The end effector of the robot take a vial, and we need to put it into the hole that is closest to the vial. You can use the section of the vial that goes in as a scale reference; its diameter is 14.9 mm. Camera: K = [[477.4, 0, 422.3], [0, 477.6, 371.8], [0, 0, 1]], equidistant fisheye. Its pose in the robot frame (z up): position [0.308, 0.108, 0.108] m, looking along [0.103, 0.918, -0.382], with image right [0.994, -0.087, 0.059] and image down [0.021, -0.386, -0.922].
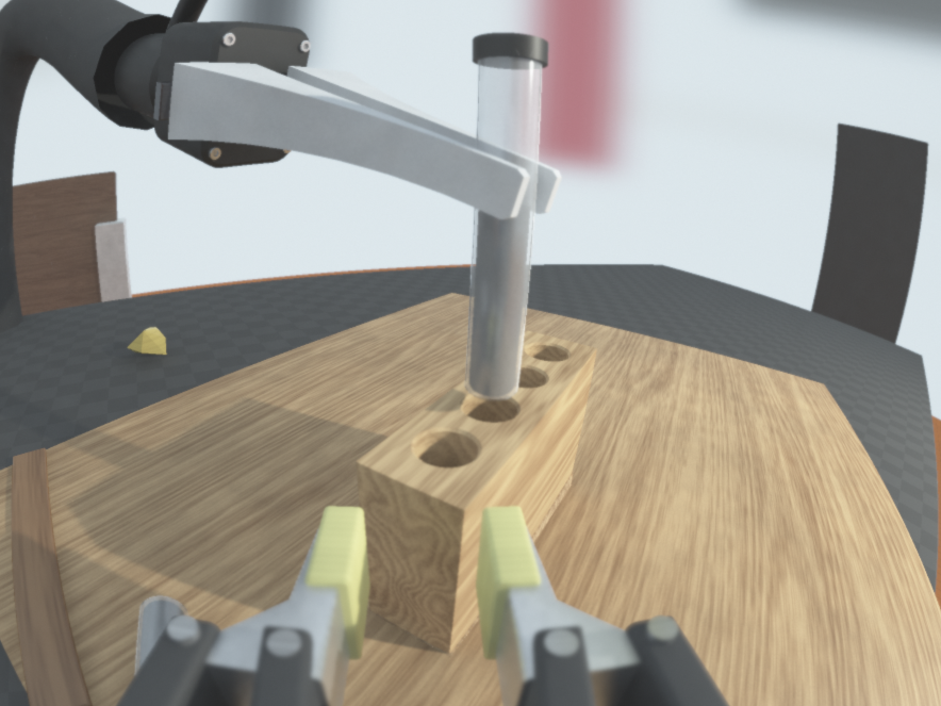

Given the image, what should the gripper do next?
It's lined up and straight, so guide it straight in.
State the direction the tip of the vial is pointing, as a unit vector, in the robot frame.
[0.05, 0.06, -1.00]
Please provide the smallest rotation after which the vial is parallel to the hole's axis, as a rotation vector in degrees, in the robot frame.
[0, 0, 0]
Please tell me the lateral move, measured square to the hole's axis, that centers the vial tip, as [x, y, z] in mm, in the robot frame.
[0.1, -0.4, 0.0]
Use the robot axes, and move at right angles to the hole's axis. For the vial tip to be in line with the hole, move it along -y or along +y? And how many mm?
-y, 0.4 mm
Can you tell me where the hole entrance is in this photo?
(490, 406)
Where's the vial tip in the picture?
(491, 389)
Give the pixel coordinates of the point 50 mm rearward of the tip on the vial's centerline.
(504, 206)
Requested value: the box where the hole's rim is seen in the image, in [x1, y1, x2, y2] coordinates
[462, 392, 517, 420]
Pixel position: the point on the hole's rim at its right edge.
(517, 408)
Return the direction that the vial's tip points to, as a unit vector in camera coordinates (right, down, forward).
[-0.02, 0.90, 0.44]
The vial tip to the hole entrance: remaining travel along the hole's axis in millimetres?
5.2 mm
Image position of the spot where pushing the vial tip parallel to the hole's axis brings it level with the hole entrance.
(489, 405)
